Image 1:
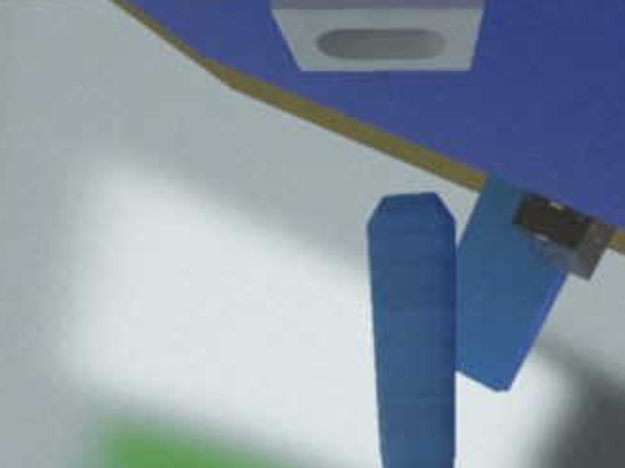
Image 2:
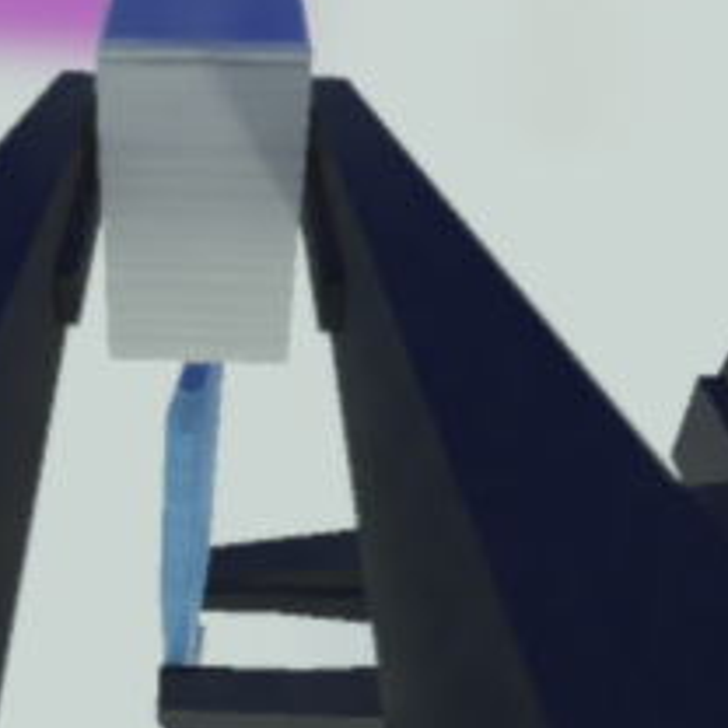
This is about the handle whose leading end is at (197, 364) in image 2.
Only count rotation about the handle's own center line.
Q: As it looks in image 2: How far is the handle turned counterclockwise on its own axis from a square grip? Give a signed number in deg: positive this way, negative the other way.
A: -14
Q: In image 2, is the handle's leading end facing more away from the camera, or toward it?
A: Toward
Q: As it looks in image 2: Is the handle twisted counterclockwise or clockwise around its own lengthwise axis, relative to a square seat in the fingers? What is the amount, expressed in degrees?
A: 14° clockwise
